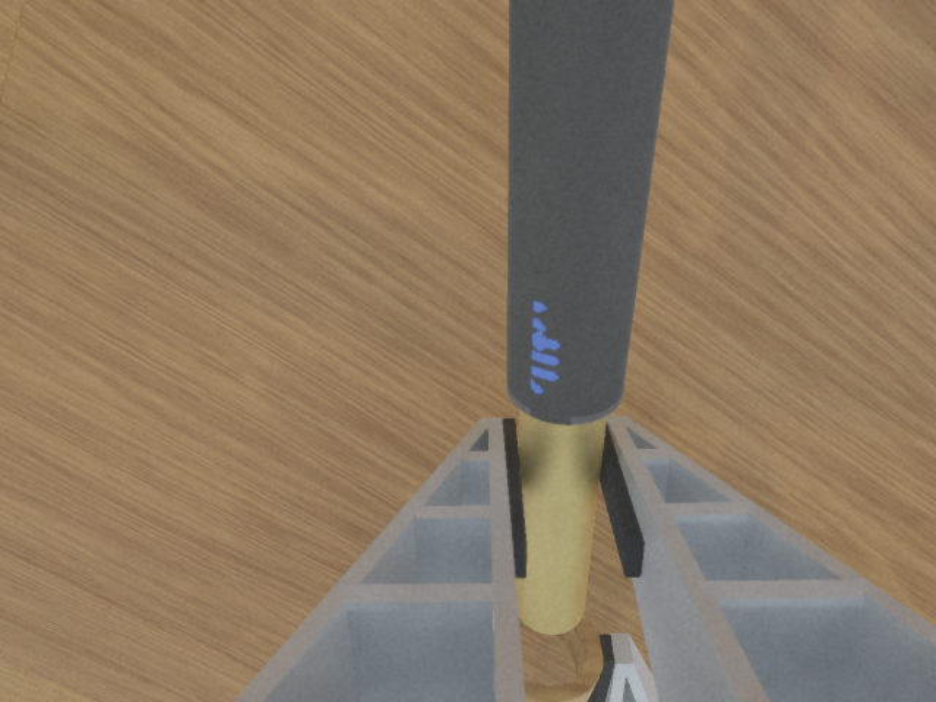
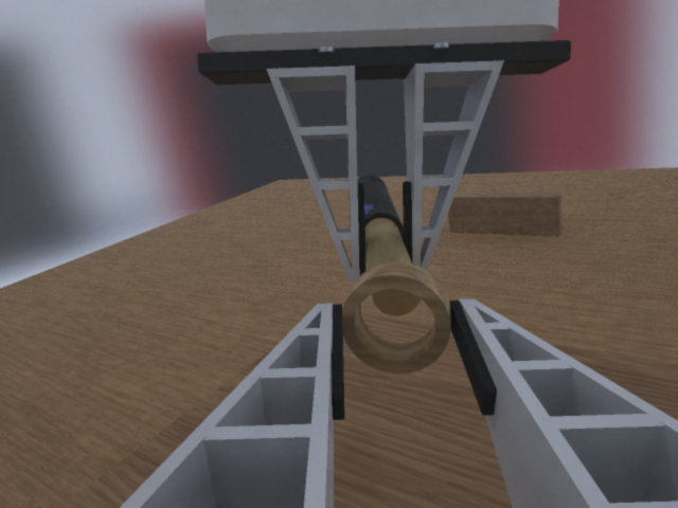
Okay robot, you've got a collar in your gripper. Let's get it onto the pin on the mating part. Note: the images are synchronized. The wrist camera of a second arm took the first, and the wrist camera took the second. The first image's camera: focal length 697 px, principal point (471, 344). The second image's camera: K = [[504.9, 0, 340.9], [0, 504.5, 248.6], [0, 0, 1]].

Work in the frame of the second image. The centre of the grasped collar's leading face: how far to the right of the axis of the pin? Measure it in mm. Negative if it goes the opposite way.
-0.7
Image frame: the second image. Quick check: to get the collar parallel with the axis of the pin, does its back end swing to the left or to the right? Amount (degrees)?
Right, 12°
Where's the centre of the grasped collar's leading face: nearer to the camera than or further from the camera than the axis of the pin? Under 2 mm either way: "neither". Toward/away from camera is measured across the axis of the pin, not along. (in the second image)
neither
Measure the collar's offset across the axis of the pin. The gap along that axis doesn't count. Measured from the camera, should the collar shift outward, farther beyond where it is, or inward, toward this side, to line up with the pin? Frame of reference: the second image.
Outward
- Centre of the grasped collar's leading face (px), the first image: (542, 640)
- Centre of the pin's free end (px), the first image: (549, 603)
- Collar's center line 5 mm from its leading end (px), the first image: (537, 654)
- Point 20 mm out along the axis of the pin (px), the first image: (545, 661)
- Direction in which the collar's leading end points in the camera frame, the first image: [0.18, -0.81, -0.56]
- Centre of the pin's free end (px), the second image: (396, 293)
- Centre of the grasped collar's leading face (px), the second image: (398, 309)
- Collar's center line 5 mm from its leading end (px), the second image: (396, 318)
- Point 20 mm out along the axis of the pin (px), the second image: (406, 329)
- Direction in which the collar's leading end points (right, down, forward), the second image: [0.20, -0.32, 0.93]
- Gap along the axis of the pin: 11.4 mm
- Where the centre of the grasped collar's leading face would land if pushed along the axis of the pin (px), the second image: (393, 291)
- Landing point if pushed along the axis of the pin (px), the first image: (545, 606)
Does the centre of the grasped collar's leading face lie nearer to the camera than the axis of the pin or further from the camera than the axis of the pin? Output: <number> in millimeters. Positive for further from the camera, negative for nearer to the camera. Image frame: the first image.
-0.9
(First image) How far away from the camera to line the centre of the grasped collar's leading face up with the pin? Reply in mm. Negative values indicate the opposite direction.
+0.9
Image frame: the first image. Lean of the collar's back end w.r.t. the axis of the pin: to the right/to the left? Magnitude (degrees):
Left, 12°
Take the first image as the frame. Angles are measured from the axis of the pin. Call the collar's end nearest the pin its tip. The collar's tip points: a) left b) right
b
